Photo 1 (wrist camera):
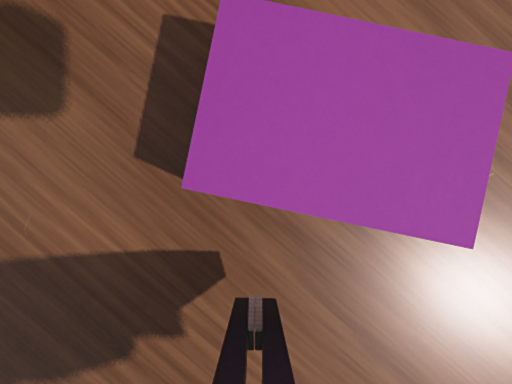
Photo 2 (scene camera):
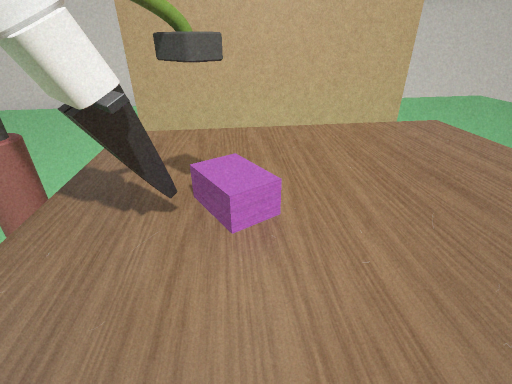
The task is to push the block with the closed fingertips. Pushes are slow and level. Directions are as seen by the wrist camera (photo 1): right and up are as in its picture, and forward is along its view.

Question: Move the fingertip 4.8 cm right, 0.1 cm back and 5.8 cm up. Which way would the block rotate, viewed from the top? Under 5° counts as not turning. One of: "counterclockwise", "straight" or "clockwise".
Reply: counterclockwise
